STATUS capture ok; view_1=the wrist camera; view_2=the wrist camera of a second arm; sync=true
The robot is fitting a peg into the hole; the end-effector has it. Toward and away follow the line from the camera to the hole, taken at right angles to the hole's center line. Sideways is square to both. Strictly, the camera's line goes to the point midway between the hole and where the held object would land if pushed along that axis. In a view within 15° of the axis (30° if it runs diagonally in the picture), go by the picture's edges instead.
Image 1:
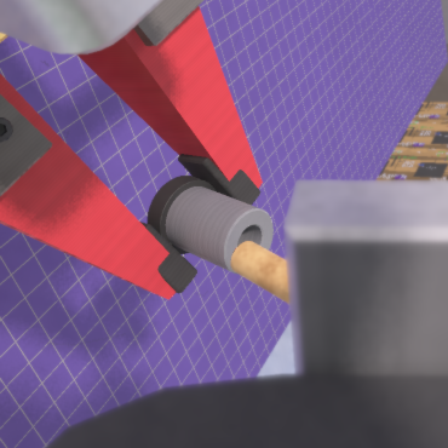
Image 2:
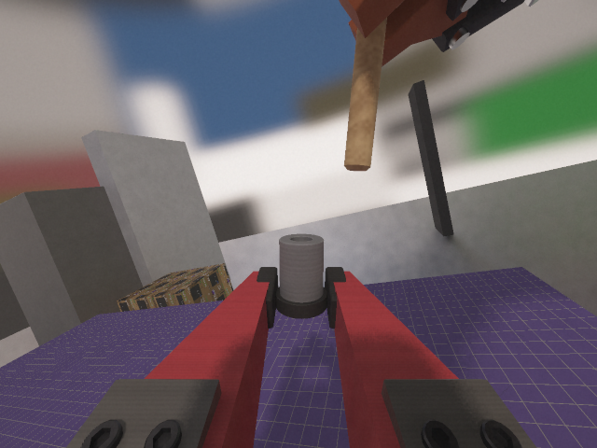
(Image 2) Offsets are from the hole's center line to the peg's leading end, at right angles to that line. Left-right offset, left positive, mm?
-14.5 mm
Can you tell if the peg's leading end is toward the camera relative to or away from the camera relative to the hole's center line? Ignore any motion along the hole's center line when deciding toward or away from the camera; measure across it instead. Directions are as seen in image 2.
Toward
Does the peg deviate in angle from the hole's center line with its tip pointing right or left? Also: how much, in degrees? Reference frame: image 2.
Left, 4.3 degrees
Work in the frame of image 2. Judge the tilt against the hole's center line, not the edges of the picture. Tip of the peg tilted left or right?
Left
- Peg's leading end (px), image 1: (240, 254)
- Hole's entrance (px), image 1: (250, 242)
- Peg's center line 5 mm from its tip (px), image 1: (261, 266)
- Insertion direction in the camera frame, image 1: [-0.83, -0.25, 0.50]
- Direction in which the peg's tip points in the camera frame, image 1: [-0.79, -0.32, 0.52]
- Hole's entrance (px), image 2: (301, 238)
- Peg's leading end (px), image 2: (356, 170)
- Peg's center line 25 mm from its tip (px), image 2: (369, 49)
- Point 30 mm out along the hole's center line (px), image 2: (301, 147)
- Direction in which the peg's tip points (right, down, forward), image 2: [-0.08, 0.99, 0.11]
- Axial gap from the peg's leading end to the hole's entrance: 21.3 mm
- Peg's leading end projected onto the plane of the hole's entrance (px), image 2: (353, 263)
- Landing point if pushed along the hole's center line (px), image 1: (158, 219)
